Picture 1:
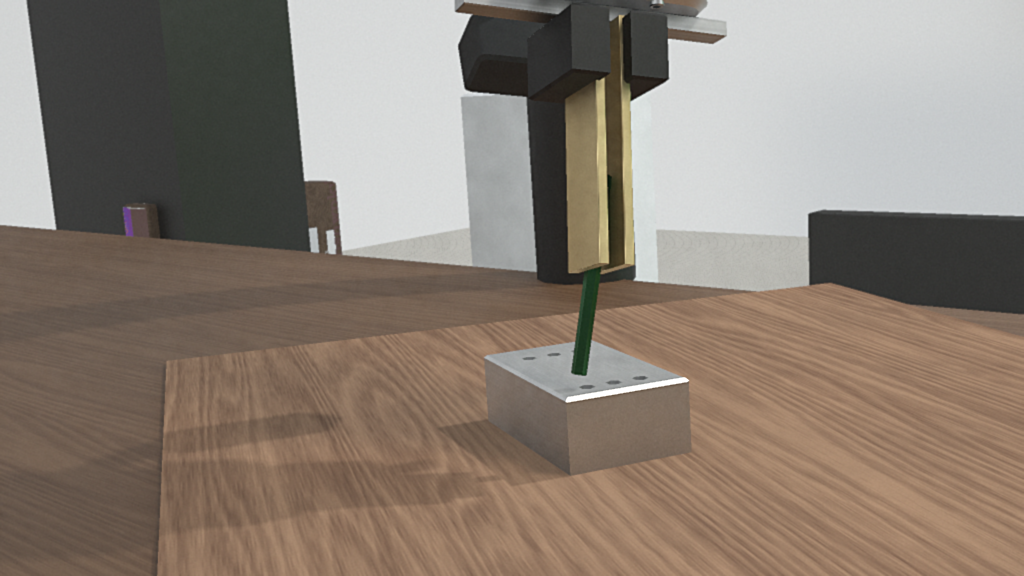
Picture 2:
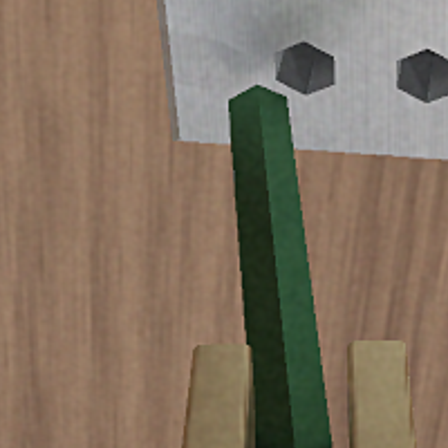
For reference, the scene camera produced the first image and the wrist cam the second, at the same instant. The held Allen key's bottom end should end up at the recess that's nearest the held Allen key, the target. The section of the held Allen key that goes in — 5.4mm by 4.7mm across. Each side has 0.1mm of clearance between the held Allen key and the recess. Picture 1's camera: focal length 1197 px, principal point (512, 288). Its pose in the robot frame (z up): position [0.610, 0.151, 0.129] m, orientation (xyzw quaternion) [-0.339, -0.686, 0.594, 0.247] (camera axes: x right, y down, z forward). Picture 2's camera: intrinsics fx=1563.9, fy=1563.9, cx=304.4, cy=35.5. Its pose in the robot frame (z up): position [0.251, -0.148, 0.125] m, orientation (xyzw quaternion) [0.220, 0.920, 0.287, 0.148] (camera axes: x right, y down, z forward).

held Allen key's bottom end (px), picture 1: (578, 374)
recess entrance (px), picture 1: (587, 386)
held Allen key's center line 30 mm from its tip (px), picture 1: (590, 285)
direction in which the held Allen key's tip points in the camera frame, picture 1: [-0.13, 0.99, 0.03]
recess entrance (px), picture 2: (304, 68)
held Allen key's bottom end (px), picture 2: (257, 109)
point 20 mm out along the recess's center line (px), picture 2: (263, 239)
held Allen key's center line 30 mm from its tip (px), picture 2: (285, 384)
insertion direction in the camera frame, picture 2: [0.15, -0.59, 0.79]
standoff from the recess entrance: 4.8 mm
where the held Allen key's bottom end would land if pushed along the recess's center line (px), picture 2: (267, 72)
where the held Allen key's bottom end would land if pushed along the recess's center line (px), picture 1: (579, 388)
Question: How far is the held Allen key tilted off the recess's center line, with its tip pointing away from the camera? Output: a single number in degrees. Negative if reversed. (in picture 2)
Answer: 7
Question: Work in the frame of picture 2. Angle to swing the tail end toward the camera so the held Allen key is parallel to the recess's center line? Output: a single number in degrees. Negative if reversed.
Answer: -7
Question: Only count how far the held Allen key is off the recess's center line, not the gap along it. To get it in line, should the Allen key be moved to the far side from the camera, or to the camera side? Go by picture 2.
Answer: To the camera side, 1.4 mm.
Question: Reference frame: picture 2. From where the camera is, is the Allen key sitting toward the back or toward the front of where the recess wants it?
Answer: back
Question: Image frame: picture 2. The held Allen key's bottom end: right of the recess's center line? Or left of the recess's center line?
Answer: left
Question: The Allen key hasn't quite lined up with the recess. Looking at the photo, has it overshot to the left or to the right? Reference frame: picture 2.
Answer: It has overshot to the left.
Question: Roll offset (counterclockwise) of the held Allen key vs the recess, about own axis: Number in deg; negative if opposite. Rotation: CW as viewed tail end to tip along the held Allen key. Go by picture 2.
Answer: -1
